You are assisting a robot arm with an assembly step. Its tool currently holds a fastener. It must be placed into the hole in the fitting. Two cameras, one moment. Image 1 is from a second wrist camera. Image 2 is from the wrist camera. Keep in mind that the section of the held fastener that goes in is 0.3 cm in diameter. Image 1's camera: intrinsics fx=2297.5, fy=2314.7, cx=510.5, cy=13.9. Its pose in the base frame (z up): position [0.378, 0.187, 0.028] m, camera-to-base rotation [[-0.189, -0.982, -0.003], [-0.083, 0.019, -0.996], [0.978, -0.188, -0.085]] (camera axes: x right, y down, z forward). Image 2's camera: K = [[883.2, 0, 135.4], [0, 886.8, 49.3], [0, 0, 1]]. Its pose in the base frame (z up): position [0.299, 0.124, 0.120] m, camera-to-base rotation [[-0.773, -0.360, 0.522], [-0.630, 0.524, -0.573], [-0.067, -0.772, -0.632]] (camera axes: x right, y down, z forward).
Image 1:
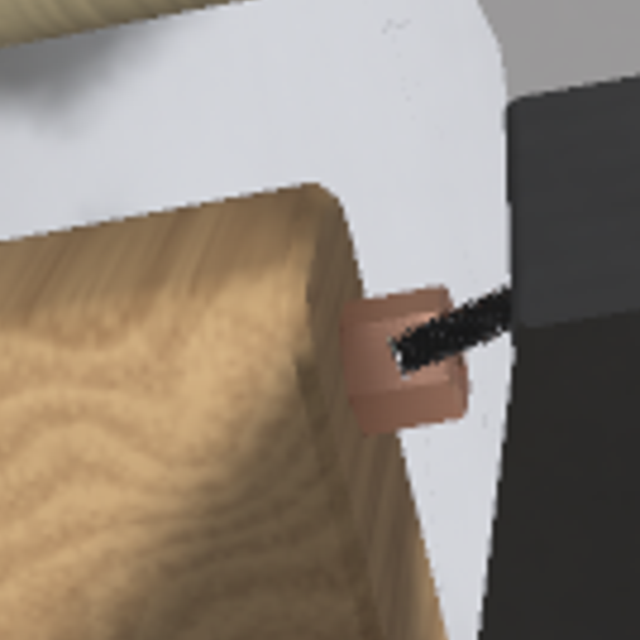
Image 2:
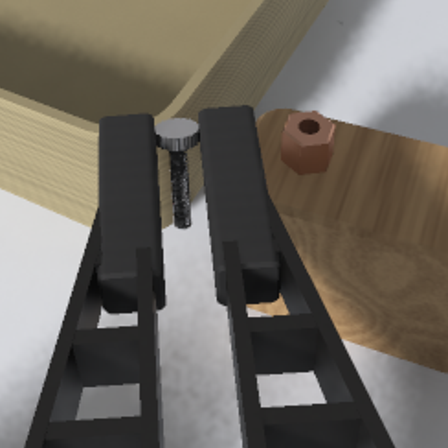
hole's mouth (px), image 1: (457, 350)
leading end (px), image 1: (395, 358)
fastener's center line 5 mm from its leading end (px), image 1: (471, 324)
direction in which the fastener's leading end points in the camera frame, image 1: [-0.91, 0.38, -0.15]
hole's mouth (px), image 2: (309, 126)
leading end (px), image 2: (182, 224)
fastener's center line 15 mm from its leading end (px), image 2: (177, 143)
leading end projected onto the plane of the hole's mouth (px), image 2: (182, 227)
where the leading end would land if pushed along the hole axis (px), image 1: (385, 360)
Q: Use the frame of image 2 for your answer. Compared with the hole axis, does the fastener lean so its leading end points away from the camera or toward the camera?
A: toward
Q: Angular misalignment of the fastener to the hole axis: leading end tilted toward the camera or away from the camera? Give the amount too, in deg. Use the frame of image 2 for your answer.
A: toward, 18°
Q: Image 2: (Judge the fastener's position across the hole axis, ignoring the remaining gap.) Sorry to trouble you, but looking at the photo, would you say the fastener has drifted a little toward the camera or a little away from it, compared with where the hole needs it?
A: toward
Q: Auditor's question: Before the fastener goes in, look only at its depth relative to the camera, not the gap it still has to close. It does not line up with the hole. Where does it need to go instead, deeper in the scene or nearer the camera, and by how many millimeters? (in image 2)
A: Deeper in the scene, 24 mm
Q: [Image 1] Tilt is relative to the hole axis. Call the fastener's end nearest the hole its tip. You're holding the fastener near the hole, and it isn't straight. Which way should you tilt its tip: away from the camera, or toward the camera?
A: away
